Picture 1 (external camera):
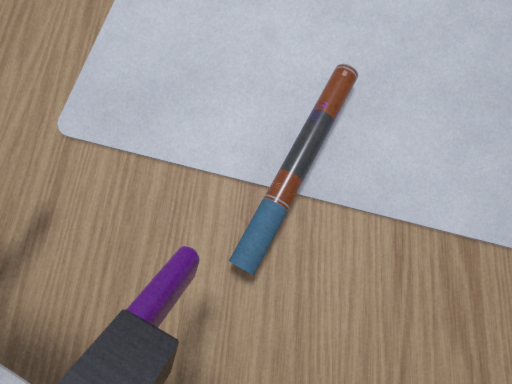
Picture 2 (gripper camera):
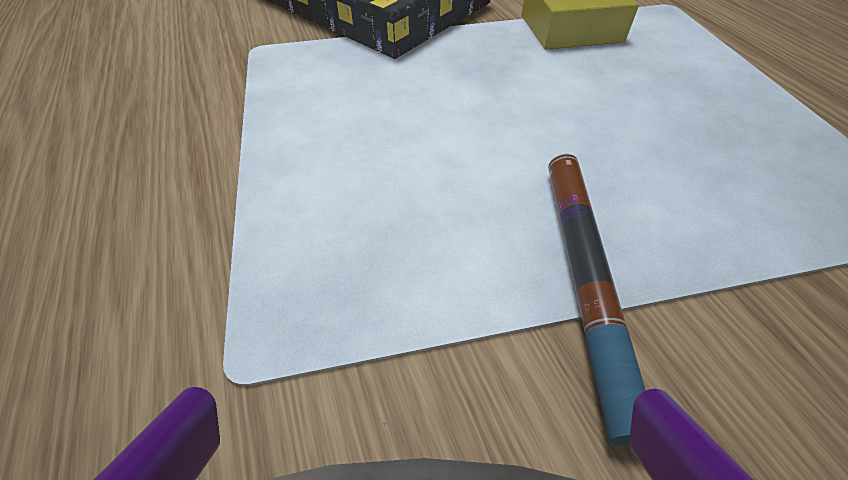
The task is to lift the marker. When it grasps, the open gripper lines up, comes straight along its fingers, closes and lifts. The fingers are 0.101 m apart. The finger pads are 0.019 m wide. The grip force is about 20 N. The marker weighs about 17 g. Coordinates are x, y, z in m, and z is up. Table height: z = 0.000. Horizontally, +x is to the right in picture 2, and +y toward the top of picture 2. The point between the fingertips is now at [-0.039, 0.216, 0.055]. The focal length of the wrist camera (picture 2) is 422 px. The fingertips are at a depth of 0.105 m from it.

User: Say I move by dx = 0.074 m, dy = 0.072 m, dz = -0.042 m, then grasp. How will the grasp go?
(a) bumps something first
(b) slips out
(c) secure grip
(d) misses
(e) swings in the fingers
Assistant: c

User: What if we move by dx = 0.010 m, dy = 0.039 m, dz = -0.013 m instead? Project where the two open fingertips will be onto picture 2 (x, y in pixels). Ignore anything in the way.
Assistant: [302, 306] and [608, 307]

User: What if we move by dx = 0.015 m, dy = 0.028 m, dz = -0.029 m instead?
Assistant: [319, 357] and [613, 358]
